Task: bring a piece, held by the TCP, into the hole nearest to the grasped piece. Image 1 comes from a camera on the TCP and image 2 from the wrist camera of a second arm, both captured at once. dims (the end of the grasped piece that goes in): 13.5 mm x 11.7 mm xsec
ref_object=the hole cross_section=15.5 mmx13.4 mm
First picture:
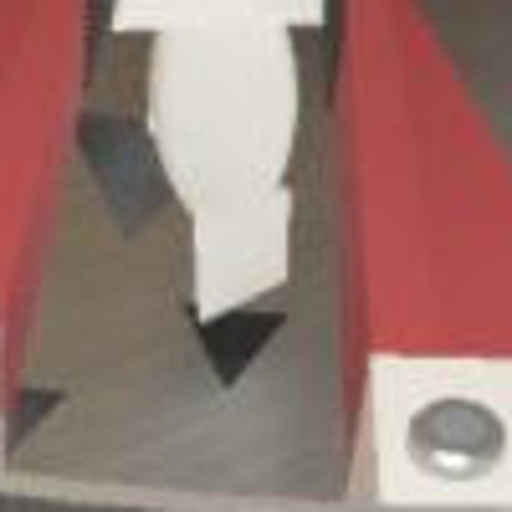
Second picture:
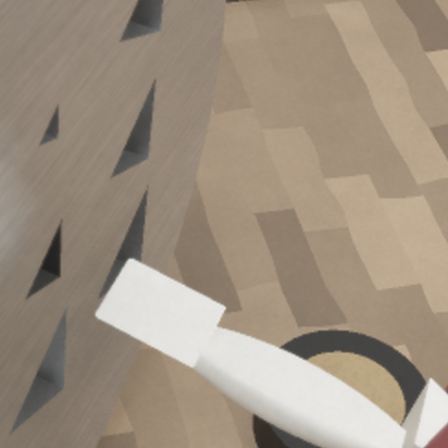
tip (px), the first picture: [228, 283]
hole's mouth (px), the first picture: [232, 335]
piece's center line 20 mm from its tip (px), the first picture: [225, 185]
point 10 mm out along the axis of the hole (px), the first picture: [237, 302]
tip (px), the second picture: [108, 297]
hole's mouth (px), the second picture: [49, 265]
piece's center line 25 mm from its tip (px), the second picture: [237, 364]
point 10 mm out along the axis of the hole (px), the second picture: [100, 286]
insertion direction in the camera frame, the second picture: [-0.89, -0.35, 0.28]
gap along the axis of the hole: 11.6 mm
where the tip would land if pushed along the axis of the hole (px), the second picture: [50, 273]
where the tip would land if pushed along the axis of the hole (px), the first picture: [223, 322]
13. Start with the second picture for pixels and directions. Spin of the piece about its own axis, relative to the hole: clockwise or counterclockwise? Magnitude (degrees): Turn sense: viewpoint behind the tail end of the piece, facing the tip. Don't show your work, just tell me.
23 deg clockwise
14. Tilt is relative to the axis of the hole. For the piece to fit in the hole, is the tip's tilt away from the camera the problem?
No
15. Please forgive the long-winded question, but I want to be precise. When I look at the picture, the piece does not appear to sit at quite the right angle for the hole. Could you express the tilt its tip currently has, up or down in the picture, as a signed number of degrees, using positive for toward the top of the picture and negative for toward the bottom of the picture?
+6°
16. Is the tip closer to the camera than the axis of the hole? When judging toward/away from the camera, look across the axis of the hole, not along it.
no
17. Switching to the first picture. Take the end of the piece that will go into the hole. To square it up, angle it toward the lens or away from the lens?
Away from the lens
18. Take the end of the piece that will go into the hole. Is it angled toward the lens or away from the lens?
Toward the lens
